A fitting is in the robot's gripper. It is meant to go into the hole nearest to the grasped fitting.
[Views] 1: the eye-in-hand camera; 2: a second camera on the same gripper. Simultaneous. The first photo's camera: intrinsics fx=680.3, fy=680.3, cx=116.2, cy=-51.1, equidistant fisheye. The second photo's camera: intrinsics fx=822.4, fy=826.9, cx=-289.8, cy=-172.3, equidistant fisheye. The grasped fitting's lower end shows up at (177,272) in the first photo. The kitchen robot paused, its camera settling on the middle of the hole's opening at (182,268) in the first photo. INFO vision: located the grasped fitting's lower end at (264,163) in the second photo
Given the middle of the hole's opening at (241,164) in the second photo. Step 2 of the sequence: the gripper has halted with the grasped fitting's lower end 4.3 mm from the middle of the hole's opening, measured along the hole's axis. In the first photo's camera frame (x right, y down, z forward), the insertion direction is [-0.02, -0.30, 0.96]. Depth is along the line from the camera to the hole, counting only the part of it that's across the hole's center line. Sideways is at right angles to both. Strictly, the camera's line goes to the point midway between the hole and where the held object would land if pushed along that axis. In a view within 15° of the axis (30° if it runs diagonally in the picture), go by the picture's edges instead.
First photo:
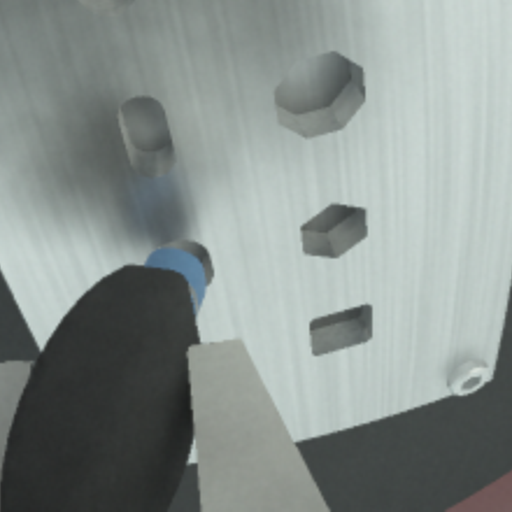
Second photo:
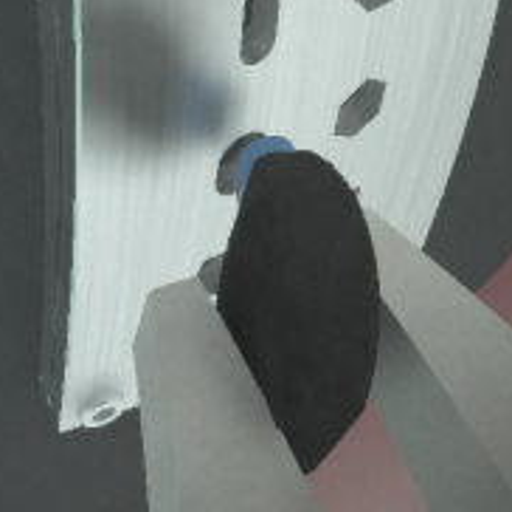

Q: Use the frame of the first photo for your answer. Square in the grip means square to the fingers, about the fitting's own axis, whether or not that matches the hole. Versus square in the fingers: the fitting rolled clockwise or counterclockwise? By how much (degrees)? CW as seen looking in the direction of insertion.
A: 0°
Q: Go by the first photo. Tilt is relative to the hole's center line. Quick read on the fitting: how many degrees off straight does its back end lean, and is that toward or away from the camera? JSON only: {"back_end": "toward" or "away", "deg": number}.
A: {"back_end": "away", "deg": 6}
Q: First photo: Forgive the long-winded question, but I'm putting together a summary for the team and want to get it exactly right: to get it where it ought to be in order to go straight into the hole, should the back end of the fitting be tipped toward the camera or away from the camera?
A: Toward
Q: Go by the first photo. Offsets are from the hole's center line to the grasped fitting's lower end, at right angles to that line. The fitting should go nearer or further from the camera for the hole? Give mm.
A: Further, 3.8 mm.
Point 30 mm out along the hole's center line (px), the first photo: (214,501)
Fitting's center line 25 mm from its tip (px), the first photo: (90,481)
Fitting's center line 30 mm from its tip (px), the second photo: (299,425)
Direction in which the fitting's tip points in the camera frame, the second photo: [0.34, -0.42, 0.84]
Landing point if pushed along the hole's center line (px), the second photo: (244,139)
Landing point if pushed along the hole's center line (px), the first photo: (174,246)
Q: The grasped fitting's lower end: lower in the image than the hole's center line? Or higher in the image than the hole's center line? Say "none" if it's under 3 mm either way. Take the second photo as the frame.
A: none
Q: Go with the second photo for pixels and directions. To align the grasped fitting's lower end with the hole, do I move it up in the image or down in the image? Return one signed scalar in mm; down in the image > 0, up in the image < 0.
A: 1.9
